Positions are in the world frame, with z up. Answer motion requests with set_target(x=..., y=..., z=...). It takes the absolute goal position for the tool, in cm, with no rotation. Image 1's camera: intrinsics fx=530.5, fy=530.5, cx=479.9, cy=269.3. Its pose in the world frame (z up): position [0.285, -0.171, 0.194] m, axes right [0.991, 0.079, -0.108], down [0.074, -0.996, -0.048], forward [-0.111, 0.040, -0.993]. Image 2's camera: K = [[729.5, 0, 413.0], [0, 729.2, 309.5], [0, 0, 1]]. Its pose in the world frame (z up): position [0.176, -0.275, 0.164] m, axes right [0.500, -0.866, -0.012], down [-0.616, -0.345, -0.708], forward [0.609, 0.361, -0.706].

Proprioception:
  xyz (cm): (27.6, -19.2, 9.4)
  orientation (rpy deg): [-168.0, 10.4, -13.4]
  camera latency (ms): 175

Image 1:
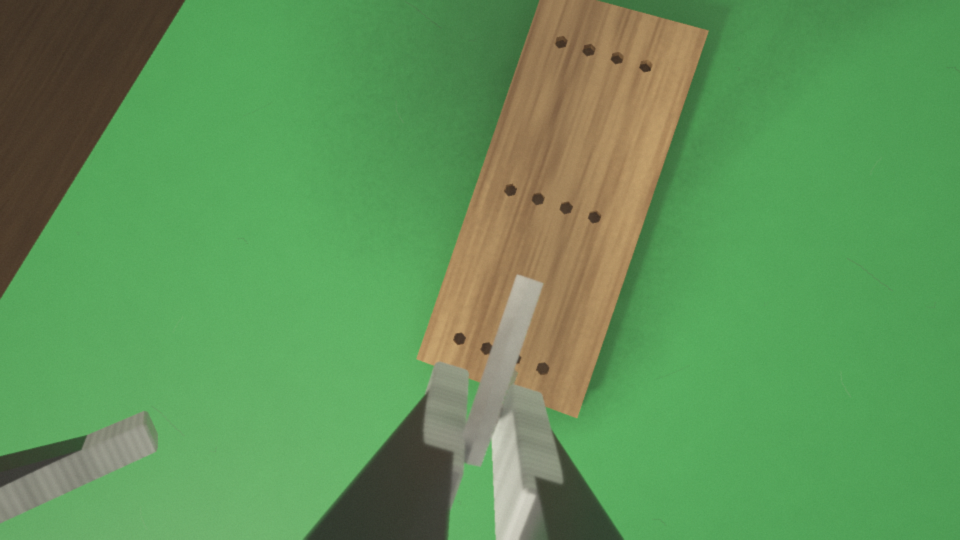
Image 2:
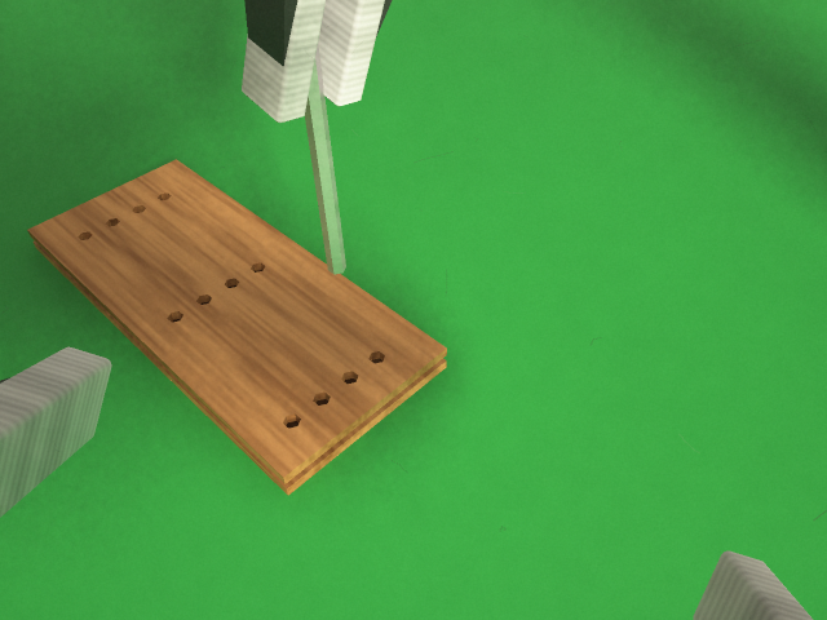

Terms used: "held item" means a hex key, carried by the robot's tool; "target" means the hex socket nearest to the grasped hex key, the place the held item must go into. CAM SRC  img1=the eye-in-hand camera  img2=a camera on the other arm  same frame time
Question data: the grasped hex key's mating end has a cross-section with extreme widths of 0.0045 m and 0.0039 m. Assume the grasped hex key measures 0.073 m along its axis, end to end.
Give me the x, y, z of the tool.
(27.6, -19.2, 9.4)

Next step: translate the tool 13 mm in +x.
set_target(x=28.9, y=-19.2, z=9.4)

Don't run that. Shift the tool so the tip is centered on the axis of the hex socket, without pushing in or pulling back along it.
set_target(x=27.6, y=-19.2, z=9.4)
